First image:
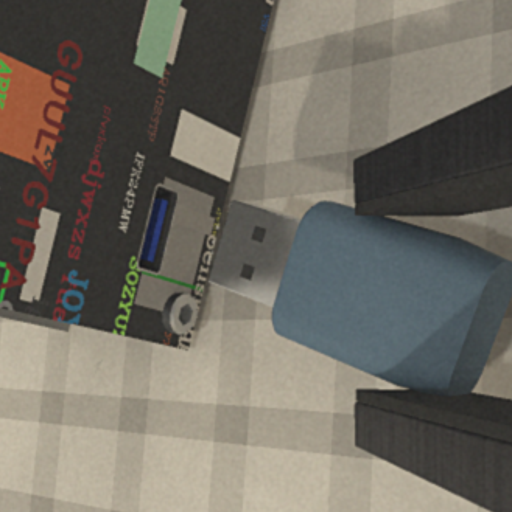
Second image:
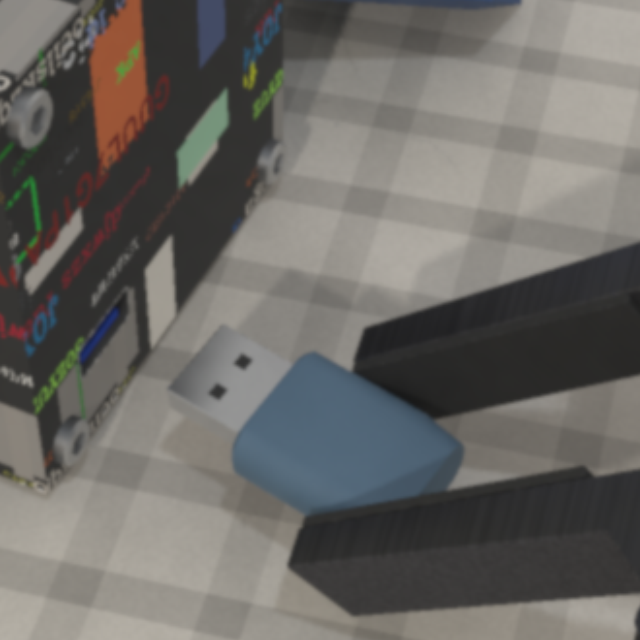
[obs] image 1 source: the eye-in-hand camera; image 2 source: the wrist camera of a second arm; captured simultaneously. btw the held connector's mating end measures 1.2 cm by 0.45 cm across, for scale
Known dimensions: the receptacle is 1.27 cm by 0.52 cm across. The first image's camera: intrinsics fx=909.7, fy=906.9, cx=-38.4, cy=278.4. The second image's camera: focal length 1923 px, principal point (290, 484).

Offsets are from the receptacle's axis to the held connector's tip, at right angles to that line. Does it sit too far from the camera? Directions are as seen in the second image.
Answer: No.
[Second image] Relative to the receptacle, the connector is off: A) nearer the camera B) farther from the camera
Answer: A
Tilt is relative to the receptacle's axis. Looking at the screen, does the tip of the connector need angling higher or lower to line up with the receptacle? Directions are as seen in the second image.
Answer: Lower
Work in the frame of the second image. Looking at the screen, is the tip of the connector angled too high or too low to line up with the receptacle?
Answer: Too high
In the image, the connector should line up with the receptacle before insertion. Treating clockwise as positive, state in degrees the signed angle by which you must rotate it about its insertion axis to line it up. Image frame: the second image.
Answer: +10°
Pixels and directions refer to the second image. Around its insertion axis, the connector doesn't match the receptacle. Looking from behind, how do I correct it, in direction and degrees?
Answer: Clockwise by 10°
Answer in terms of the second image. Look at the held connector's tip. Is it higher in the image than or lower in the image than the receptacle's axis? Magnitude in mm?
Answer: 0 mm
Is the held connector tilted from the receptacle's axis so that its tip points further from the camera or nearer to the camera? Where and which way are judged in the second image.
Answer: Further
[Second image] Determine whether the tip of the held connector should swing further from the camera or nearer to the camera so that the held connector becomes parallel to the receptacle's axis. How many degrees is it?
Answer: Nearer, 4°
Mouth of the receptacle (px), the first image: (157, 229)
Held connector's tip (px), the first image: (228, 241)
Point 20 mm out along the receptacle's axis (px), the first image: (273, 245)
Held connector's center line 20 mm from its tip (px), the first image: (359, 288)
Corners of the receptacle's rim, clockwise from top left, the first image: (157, 184), (178, 193), (158, 273), (137, 267)
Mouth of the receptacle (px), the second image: (104, 333)
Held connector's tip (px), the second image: (196, 365)
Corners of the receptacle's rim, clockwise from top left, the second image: (126, 286), (129, 314), (81, 379), (78, 352)
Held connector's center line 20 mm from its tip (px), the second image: (325, 440)
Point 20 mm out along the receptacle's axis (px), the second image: (242, 384)
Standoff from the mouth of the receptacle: 14 mm
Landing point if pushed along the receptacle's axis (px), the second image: (101, 330)
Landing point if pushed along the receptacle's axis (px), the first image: (153, 231)
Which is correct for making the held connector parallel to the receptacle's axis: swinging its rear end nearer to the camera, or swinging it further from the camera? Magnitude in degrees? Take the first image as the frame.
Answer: Nearer, 1°
